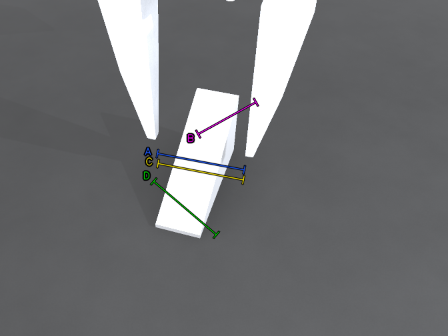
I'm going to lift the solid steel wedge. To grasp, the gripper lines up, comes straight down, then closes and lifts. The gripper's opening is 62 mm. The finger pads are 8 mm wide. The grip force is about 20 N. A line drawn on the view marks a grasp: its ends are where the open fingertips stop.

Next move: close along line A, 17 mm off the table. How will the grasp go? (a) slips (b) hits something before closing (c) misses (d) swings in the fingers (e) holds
e
